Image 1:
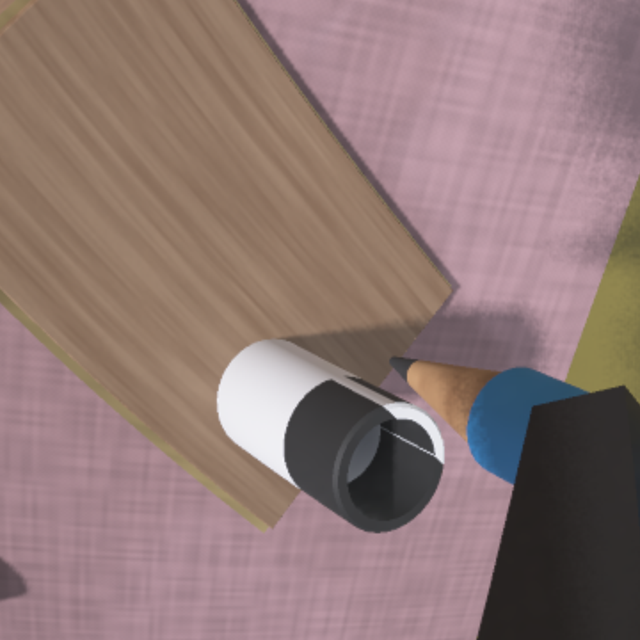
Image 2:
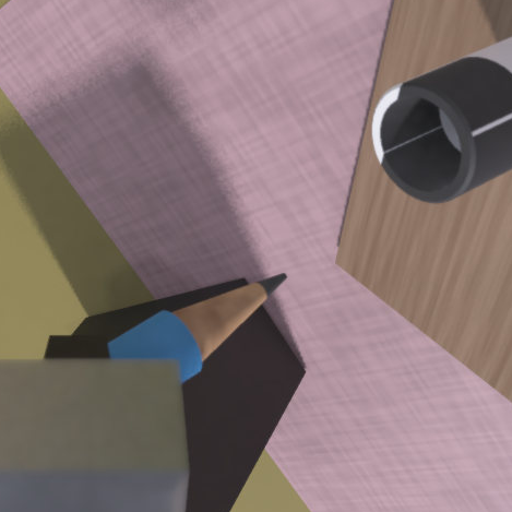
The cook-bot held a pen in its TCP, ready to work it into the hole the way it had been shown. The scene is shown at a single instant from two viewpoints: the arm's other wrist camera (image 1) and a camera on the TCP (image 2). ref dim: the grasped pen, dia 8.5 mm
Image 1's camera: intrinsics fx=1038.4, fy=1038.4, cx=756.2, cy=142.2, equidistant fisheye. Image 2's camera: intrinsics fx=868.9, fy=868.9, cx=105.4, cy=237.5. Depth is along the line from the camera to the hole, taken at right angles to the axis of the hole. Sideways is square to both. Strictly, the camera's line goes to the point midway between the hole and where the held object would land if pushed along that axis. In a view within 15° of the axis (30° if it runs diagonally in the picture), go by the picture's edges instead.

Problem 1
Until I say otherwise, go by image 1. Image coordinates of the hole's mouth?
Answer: (392, 470)
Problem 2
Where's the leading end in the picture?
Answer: (393, 361)
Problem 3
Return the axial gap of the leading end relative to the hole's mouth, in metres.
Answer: 0.0127
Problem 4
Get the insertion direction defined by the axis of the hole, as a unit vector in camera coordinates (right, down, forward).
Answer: [-0.81, -0.11, 0.57]
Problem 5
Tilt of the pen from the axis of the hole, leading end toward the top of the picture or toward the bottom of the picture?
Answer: up
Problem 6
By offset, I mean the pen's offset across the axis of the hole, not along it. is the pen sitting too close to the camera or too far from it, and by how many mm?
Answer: too close to the camera, 16.7 mm
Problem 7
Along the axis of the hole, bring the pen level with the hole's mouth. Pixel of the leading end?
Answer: (319, 326)
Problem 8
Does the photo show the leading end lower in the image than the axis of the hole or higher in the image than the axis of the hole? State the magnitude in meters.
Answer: 0.0095 m higher
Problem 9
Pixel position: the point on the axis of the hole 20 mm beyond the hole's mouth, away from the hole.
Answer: (518, 538)
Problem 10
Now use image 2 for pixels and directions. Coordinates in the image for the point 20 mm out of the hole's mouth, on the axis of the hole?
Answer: (289, 204)
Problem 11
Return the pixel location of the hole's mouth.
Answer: (418, 144)
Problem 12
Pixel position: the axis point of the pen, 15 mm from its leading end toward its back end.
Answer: (195, 331)
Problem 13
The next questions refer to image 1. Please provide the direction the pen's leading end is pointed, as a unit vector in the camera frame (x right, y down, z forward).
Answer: [-0.77, -0.10, 0.63]
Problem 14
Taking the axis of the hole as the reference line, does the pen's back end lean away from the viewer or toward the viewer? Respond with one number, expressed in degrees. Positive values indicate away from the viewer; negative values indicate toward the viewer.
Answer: -4
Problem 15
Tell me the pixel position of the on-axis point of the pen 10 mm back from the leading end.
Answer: (456, 393)
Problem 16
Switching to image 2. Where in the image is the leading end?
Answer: (284, 275)
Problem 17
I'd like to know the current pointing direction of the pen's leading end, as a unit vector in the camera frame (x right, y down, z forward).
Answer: [0.81, -0.44, 0.40]
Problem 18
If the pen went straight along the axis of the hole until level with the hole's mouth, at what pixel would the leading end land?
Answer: (356, 239)
